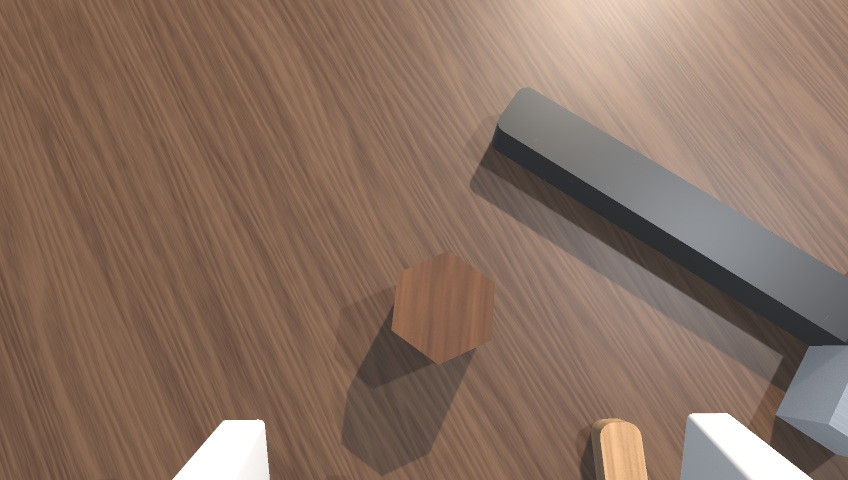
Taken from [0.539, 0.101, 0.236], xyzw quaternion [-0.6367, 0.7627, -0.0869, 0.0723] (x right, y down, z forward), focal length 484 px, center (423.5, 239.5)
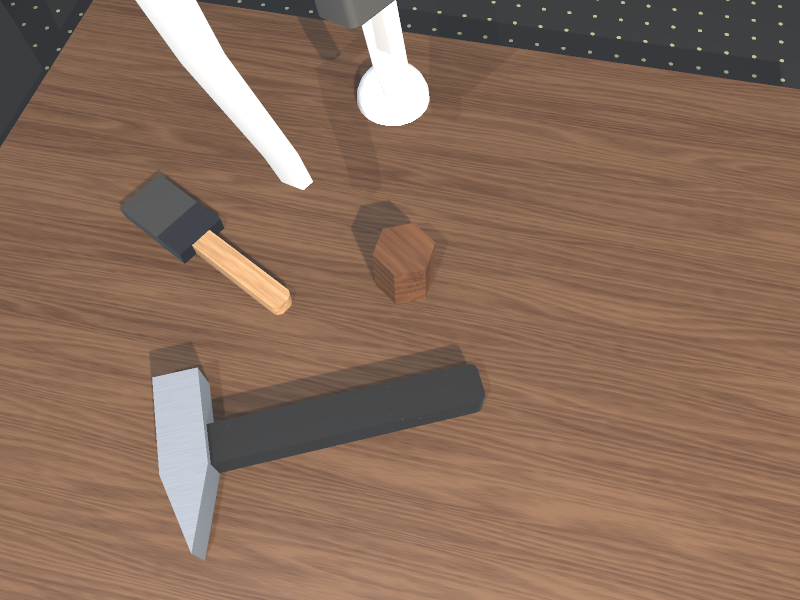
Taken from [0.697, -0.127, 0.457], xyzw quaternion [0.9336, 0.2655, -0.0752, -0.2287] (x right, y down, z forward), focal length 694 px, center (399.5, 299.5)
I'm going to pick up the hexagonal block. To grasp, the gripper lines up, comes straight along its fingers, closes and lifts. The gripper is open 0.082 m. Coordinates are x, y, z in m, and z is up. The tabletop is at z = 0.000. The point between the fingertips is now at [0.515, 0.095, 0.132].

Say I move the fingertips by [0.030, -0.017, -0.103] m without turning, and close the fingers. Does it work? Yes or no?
Yes

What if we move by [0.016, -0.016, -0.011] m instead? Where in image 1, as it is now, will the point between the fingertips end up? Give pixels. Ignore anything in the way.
[525, 367]

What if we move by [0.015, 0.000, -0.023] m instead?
[453, 381]

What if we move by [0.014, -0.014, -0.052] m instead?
[493, 373]

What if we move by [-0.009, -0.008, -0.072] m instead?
[483, 442]

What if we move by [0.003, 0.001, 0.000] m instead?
[469, 451]

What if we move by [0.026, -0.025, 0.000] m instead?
[565, 315]

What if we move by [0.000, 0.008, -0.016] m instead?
[432, 459]
